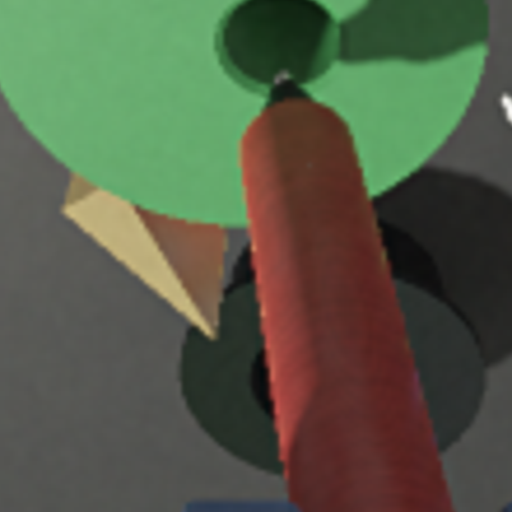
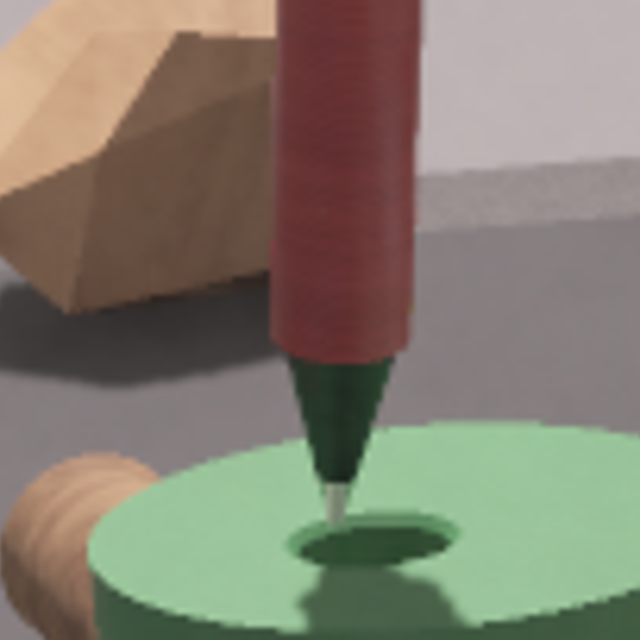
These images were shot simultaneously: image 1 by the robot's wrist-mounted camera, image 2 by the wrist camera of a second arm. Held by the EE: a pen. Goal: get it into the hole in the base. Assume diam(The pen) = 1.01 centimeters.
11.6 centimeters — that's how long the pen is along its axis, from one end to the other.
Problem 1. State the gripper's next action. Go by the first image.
Tilt the pen's rear end 7 degrees to the left and 10 degrees away from the viewer, pivoting on its leading end. Move the pen 2.6 mm toward the viewer. Then push it straight in.
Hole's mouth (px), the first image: (281, 44)
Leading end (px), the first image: (282, 76)
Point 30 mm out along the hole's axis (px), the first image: (260, 252)
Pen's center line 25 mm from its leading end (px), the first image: (308, 208)
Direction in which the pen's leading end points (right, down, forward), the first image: [-0.14, -0.42, 0.90]
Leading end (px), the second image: (335, 520)
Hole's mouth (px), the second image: (372, 538)
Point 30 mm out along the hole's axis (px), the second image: (335, 136)
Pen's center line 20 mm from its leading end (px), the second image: (342, 269)
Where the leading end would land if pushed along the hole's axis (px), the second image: (337, 539)
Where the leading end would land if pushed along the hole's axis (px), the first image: (283, 67)
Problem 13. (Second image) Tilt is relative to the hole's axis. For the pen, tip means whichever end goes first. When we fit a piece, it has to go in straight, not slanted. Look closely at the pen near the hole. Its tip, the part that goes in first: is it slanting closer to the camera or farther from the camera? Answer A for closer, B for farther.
B
